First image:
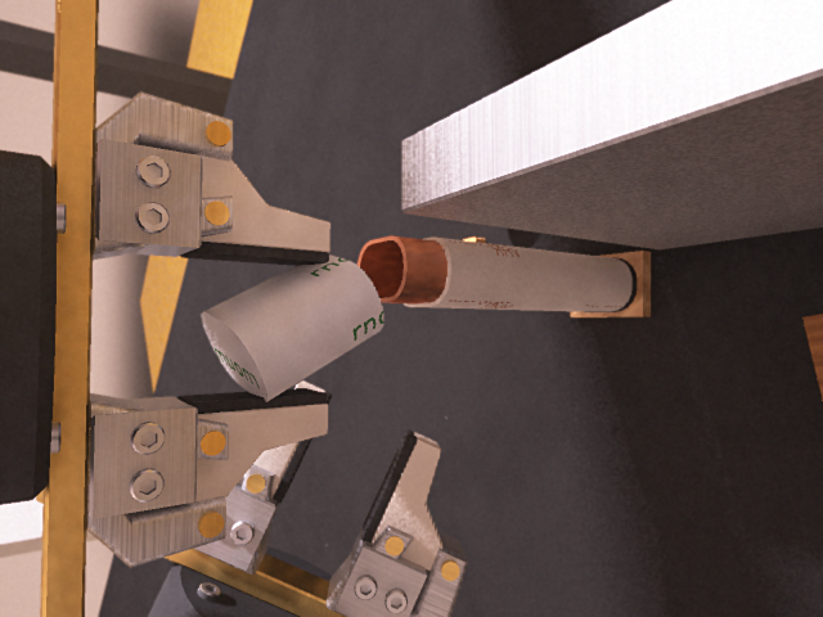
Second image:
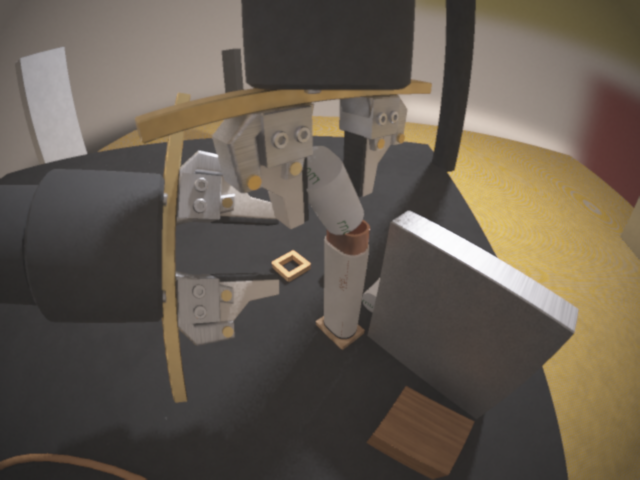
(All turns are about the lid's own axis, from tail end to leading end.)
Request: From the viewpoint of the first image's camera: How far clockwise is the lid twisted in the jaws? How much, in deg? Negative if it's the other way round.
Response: +16
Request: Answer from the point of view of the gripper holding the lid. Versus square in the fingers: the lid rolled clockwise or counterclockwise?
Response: Clockwise
